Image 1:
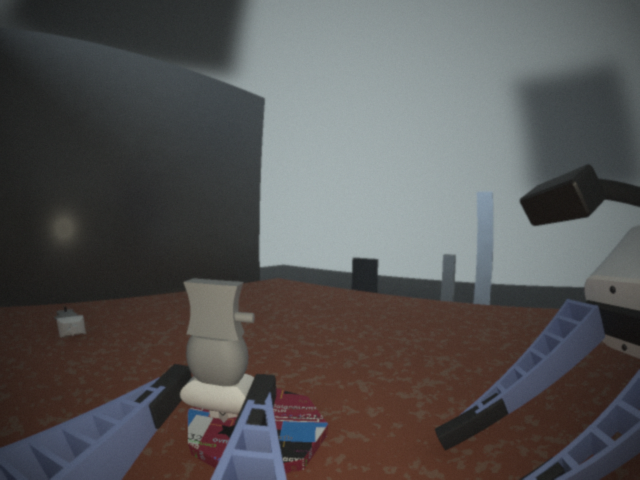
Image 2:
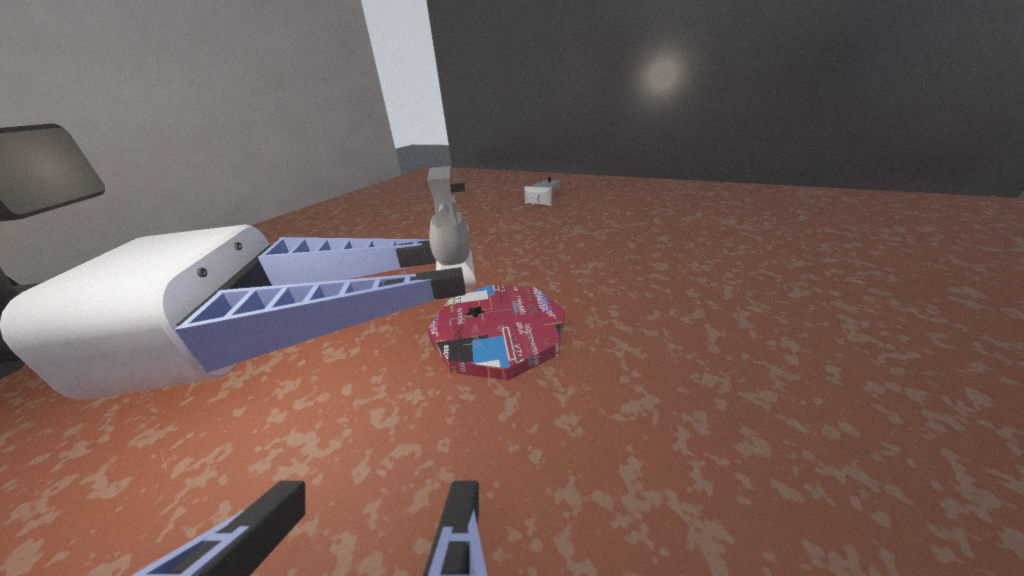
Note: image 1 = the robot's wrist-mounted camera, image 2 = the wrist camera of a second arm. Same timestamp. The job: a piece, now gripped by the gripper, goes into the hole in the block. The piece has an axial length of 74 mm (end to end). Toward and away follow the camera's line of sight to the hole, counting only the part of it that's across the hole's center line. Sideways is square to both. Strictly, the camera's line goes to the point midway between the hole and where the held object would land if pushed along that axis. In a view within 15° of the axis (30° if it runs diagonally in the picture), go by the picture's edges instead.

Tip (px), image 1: (223, 414)
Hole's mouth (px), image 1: (229, 430)
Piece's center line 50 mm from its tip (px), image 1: (215, 331)
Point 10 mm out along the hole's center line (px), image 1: (227, 418)
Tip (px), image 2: (458, 290)
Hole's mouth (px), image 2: (475, 311)
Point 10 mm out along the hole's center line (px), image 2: (473, 299)
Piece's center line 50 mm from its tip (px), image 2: (446, 216)
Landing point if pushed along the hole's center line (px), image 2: (462, 314)
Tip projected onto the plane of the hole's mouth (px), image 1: (228, 439)
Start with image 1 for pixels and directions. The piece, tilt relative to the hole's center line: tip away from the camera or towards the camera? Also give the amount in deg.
0°
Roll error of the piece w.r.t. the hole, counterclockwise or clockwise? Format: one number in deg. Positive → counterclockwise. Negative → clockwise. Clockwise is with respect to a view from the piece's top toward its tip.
0
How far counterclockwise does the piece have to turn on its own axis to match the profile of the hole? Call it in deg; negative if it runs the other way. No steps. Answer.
0
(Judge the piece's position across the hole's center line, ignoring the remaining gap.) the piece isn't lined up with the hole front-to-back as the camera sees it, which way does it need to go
back, away from the camera
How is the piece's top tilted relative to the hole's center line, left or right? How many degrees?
Right, 1°
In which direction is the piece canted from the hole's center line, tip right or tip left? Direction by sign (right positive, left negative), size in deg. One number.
-1
